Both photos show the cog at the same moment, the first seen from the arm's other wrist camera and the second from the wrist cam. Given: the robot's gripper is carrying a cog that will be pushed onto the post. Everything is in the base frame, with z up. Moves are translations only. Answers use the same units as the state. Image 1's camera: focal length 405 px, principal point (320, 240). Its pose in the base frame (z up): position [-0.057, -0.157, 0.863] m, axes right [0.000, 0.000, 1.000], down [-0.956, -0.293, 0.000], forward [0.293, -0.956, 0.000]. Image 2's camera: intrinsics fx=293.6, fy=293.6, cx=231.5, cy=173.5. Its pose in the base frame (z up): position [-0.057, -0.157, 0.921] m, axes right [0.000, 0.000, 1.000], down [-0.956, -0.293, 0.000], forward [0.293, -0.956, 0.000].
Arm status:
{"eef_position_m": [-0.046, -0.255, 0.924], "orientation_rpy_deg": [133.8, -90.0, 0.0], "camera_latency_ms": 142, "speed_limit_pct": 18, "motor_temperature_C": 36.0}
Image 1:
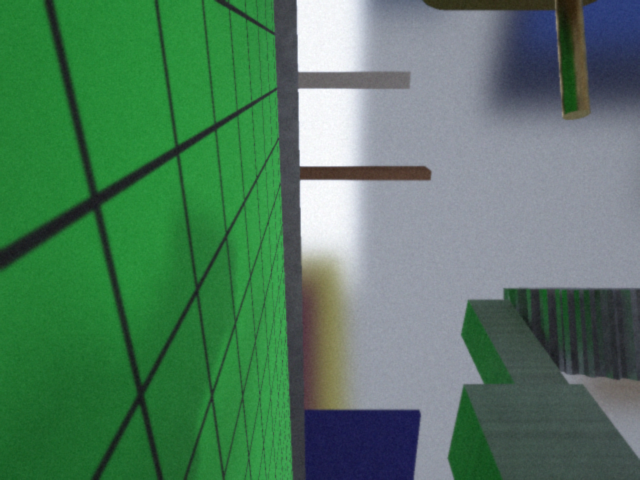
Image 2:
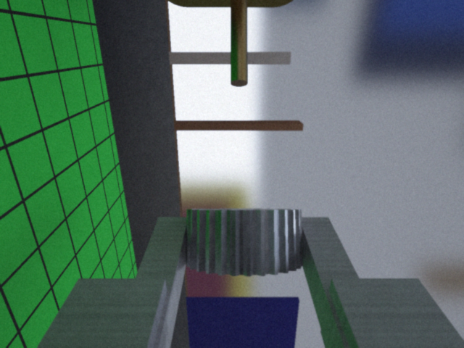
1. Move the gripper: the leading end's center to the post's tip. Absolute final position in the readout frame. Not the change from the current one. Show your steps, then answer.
Now at [-0.046, -0.255, 0.924]
Move by [0.039, 0.010, -0.001]
x: -0.046 + 0.039 = -0.007
y: -0.255 + 0.010 = -0.245
z: 0.924 - 0.001 = 0.923
Final answer: [-0.007, -0.245, 0.923]

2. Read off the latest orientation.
[133.8, -90.0, 0.0]
